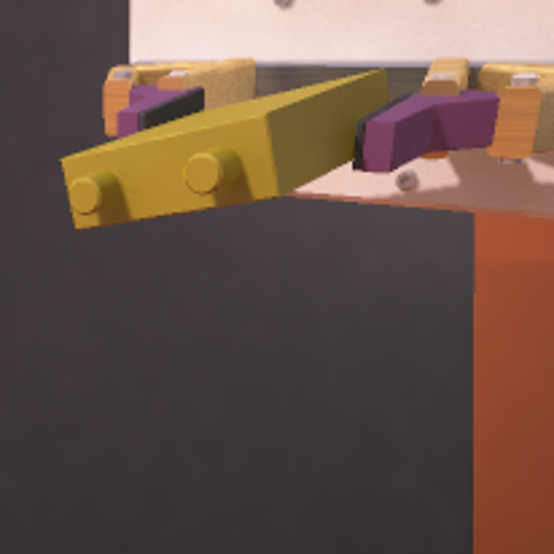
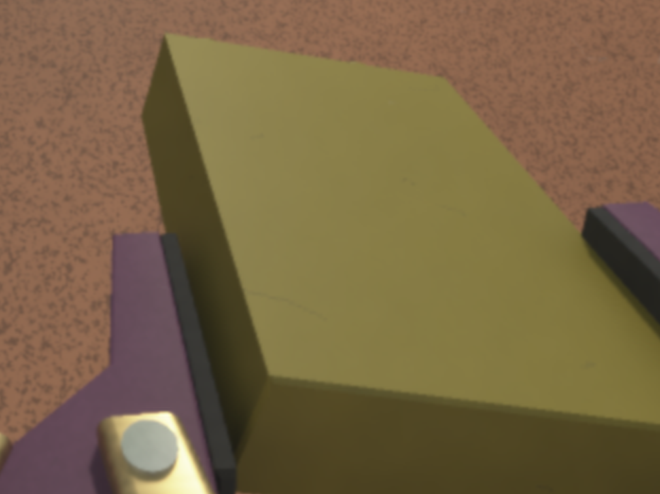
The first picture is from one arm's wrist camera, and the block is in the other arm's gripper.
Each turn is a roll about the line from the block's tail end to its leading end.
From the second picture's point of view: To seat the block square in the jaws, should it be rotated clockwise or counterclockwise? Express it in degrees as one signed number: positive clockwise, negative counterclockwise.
-14

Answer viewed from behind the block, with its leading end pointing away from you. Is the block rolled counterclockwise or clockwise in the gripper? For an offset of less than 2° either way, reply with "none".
clockwise
